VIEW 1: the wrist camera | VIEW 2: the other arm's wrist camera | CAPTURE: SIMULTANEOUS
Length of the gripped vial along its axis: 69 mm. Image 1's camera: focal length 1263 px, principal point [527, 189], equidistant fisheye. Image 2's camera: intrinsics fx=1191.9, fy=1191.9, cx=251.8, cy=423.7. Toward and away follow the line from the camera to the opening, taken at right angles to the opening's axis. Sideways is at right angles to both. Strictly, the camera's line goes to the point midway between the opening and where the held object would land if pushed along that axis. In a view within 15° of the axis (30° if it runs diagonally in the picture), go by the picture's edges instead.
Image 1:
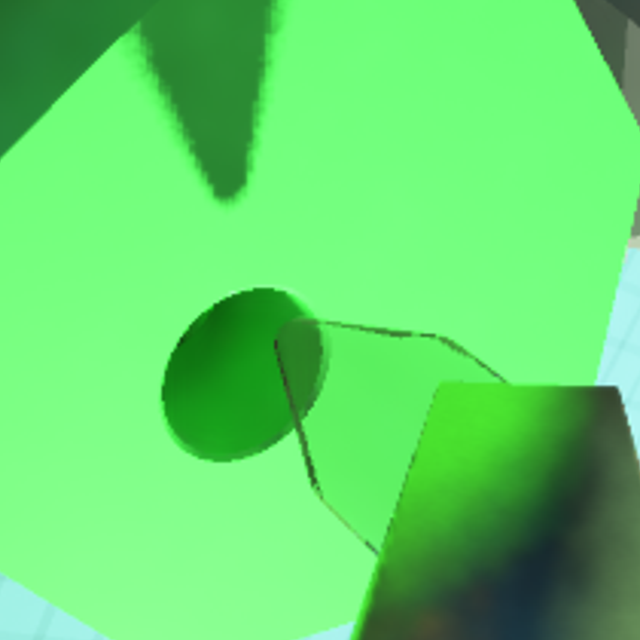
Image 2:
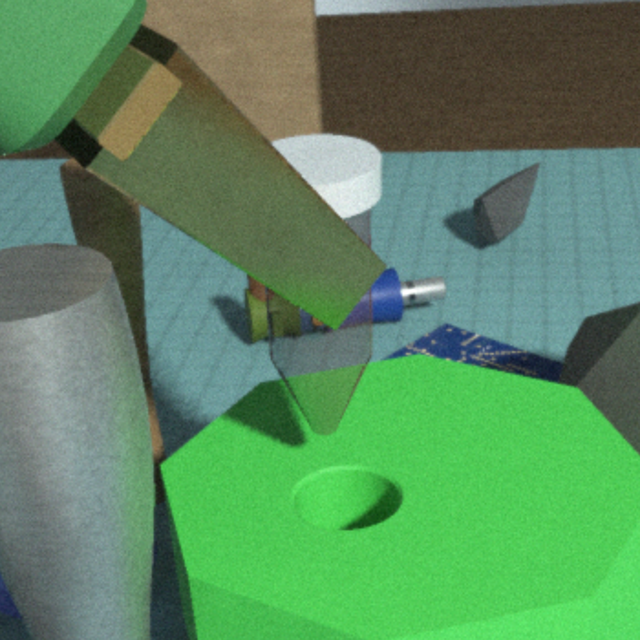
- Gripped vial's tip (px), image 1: [294, 338]
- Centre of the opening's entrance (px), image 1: [247, 375]
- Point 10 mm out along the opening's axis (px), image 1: [285, 410]
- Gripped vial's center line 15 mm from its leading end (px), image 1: [362, 398]
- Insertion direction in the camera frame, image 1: [-0.65, -0.35, 0.67]
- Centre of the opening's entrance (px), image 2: [346, 496]
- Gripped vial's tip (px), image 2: [324, 428]
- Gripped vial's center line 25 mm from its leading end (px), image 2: [320, 339]
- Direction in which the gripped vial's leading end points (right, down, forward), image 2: [0.07, 0.83, 0.56]
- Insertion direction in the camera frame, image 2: [0.09, 0.85, 0.52]
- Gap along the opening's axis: 12.6 mm
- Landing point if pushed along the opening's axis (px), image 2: [327, 471]
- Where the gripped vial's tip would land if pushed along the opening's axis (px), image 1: [245, 297]
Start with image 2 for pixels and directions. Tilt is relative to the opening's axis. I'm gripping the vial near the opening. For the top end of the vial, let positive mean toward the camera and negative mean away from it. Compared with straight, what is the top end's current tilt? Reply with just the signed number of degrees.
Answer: 2.4
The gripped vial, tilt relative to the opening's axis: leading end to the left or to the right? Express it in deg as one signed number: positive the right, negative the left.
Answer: -1.2
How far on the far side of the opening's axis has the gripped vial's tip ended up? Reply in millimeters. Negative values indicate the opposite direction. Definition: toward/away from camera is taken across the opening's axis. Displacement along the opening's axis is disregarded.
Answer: 11.4
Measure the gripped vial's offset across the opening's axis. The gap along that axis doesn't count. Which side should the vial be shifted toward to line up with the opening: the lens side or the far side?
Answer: the lens side
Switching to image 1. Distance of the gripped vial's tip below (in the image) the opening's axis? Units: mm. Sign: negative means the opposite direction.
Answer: -7.8
